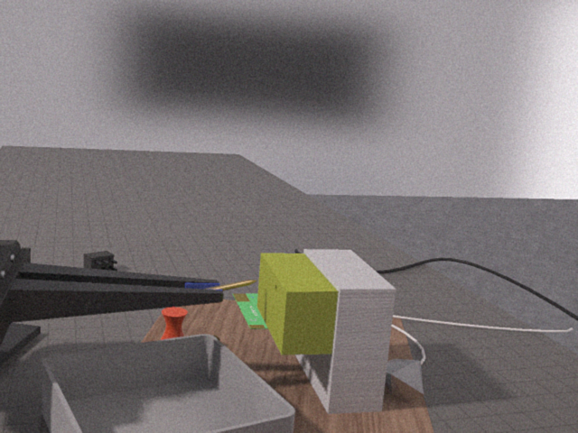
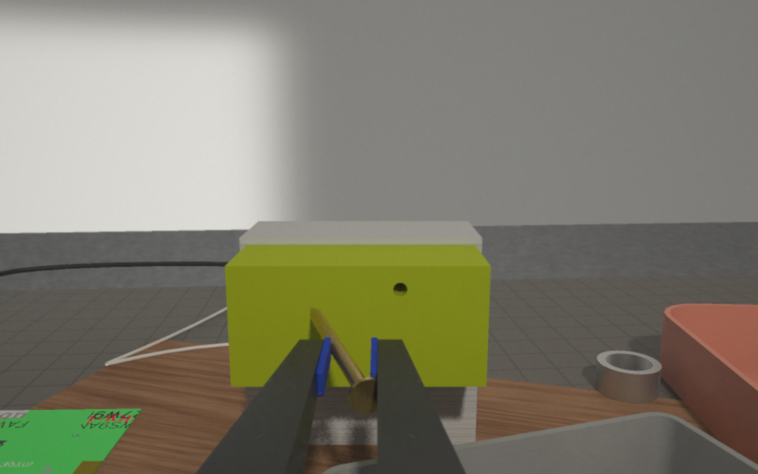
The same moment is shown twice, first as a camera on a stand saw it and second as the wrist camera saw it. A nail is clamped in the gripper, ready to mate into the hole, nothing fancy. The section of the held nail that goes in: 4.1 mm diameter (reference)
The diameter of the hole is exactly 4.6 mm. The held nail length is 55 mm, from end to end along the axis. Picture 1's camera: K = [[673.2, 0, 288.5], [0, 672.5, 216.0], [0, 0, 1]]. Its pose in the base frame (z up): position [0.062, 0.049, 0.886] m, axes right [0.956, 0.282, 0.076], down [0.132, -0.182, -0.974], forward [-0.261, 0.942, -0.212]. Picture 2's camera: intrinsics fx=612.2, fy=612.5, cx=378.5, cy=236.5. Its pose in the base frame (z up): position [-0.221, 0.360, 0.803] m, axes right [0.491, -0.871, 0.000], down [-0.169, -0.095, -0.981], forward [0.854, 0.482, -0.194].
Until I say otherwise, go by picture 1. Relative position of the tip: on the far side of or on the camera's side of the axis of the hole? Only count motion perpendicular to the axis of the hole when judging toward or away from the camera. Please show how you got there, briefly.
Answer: Picture 1: tip at (257, 280), hole at (275, 288)
Picture 2: tip at (311, 308), hole at (400, 289)
Let g be the gap along the axis, d the offset away from picture 1's camera, and s the offset downward in picture 1
s ≈ -5.0 mm
In picture 1 it looks 12.8 mm out along the axis: 0.98 g + 0.22 d = 12.8
In picture 2 it looks -28.0 mm across the axis (right is positive): -0.98 d + 0.2 s = -28.0
Solving: g = 6.9 mm, d = 27.6 mm
So: far side
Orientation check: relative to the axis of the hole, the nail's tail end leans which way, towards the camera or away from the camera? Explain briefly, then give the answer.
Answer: If it were straight, the nail would be seen about 79° from end-on
It's seen about 62° from end-on
Its tail end leans 79 - 62 = 17° towards the camera, so its tip points away from the camera
So: towards
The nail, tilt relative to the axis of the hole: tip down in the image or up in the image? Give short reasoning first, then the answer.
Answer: Tip at (257, 280)
20 mm back along its center line: (231, 286)
If it were straight, that would be at (227, 280)
The difference has a component of 5.7 px down in the image
At about 1.5 px/mm, that's 5.7 / 1.5 = 3.8 mm
Its tail end leans asin(3.8 / 20) = 11° that way, so its tip points up in the image
So: up
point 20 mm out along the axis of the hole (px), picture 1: (245, 288)
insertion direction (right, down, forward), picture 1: [0.97, 0.03, 0.24]
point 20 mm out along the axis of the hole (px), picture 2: (402, 308)
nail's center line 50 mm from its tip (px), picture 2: (361, 387)
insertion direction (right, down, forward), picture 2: [0.00, -0.19, 0.98]
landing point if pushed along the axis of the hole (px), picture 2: (313, 301)
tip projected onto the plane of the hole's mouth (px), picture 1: (267, 280)
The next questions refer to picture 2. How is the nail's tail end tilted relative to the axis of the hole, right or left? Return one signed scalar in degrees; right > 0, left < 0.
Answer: 20
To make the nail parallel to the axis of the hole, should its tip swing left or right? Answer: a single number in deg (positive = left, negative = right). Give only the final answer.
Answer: -20
